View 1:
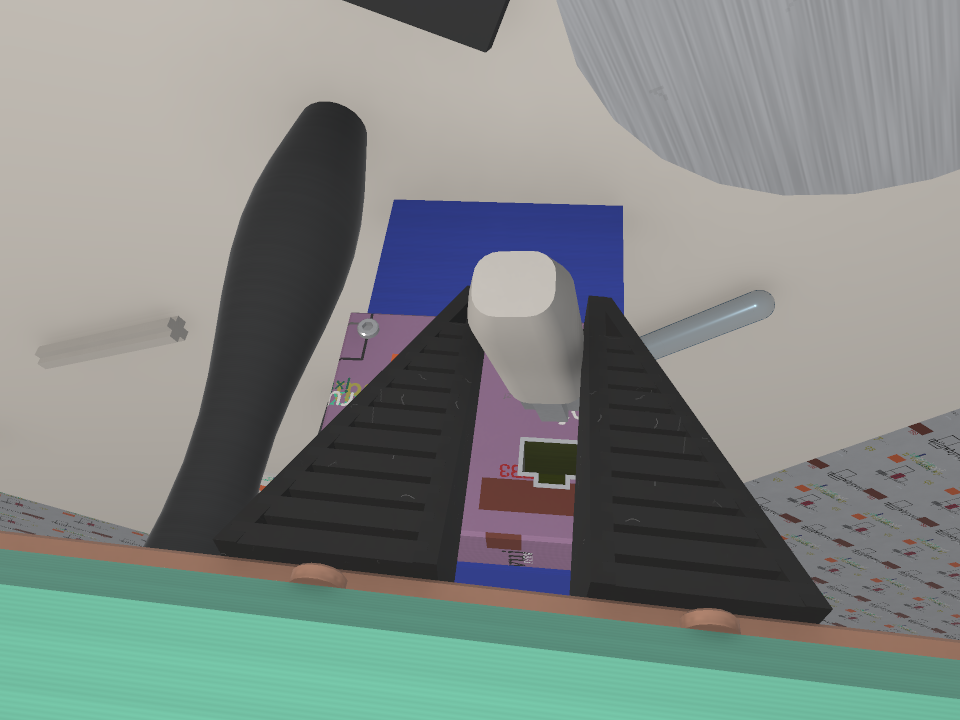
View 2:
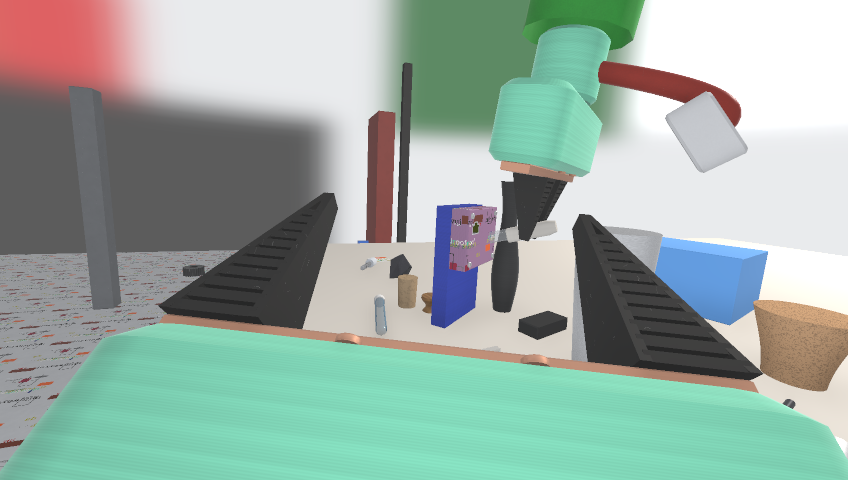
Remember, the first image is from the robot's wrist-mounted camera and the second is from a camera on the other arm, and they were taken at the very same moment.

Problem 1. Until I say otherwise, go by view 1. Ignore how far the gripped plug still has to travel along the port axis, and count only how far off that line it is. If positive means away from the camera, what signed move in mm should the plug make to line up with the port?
-7 mm
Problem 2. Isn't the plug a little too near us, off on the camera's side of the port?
No
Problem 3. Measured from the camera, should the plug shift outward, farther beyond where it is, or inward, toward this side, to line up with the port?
Inward
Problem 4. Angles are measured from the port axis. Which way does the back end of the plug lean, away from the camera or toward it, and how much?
Toward the camera, 17 degrees.
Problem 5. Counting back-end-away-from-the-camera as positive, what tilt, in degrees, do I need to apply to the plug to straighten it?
17 degrees
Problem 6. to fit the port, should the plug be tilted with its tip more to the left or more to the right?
left
